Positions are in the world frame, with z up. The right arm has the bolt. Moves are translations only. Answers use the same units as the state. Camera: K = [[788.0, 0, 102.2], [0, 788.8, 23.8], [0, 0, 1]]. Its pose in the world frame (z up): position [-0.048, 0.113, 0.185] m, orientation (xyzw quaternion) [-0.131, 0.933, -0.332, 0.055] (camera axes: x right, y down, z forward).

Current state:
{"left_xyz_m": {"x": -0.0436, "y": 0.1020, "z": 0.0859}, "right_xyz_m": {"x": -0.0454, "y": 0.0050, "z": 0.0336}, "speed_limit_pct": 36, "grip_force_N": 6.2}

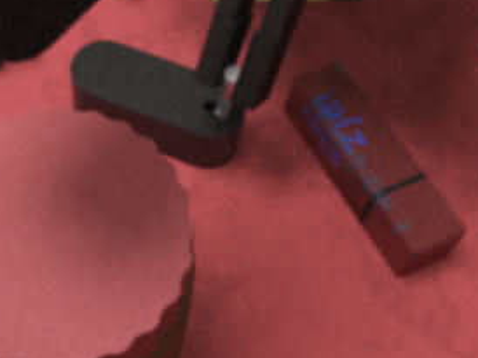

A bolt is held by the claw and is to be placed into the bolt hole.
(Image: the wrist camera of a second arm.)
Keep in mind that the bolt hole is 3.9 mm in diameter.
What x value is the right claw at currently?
-0.0454 m
